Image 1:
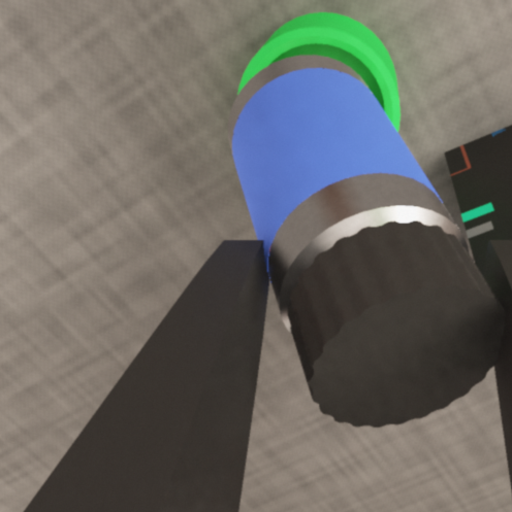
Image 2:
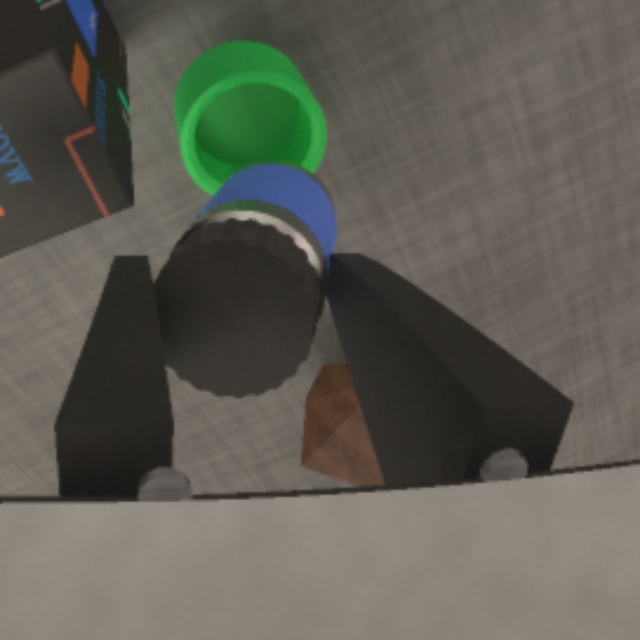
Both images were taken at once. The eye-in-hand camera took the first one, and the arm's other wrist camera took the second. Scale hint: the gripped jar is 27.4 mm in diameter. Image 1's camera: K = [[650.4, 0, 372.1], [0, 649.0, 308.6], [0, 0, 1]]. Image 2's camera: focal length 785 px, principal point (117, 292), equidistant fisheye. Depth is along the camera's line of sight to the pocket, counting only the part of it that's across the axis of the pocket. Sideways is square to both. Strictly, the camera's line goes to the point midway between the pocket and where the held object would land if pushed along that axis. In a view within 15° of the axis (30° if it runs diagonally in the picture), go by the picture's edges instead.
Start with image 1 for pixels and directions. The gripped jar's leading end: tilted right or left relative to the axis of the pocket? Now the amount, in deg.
18 degrees left

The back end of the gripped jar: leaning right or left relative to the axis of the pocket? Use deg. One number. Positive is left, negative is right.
-18

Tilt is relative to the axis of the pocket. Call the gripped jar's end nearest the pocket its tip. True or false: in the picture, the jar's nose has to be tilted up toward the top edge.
False

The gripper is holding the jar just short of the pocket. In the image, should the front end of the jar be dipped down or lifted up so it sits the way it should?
down

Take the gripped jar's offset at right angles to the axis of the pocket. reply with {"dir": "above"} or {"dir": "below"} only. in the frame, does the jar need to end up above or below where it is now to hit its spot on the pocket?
{"dir": "below"}

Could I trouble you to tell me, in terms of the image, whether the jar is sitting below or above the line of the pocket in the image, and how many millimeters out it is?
Above, 5.9 mm

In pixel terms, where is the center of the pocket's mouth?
(318, 115)

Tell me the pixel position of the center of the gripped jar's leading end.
(301, 123)

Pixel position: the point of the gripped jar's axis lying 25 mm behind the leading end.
(337, 202)

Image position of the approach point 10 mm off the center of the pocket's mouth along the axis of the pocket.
(315, 128)

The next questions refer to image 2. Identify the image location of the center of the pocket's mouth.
(254, 141)

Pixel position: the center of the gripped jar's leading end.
(275, 218)

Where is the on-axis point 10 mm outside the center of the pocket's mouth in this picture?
(261, 159)

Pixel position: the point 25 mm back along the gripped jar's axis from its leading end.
(260, 252)

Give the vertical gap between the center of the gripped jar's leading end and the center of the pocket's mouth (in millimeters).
27.4

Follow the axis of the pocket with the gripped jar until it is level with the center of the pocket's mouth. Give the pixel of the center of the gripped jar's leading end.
(256, 162)

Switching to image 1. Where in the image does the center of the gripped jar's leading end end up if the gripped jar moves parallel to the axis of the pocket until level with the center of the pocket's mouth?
(313, 88)
